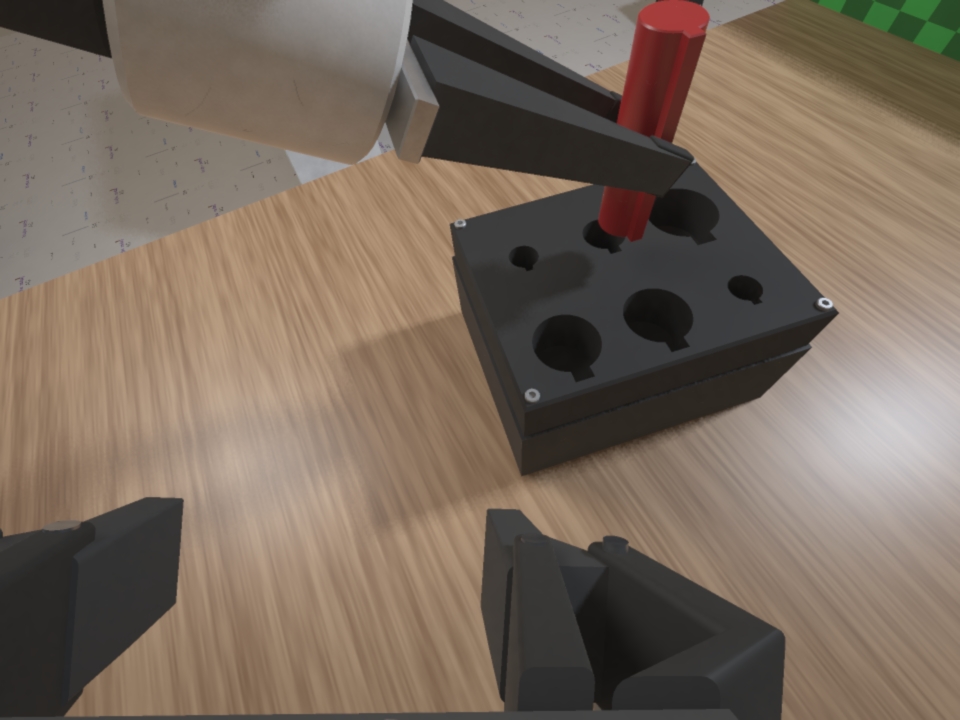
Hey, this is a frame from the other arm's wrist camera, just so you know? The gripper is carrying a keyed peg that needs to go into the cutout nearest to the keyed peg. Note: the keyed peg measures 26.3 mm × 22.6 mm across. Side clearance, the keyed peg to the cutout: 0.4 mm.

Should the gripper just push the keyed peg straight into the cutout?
Not yet. Shift the keyed peg 7.4 mm to the left and 13.6 mm away from the viewer. Then push it straight in.
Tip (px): (621, 221)
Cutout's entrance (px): (603, 233)
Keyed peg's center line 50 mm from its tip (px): (646, 123)
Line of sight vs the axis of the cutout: 47 degrees
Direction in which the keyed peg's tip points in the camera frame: [0.08, 0.52, 0.85]
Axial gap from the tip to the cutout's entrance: 22.2 mm
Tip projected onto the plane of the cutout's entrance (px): (613, 253)
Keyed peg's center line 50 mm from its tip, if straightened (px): (646, 123)
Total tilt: 0 degrees
